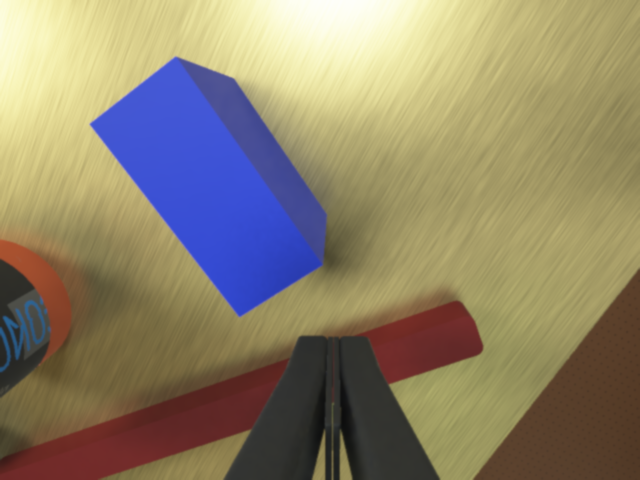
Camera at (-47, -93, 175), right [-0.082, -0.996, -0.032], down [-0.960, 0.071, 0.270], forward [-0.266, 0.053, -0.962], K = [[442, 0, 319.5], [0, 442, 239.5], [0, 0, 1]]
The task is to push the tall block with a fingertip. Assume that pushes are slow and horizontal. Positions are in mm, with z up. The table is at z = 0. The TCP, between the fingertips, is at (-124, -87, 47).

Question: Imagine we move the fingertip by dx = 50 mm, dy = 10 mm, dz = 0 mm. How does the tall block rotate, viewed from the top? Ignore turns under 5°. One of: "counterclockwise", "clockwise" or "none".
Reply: counterclockwise

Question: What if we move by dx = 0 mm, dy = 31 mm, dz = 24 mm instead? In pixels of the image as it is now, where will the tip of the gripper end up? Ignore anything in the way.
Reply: (221, 416)

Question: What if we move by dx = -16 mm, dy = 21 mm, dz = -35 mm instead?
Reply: (285, 355)
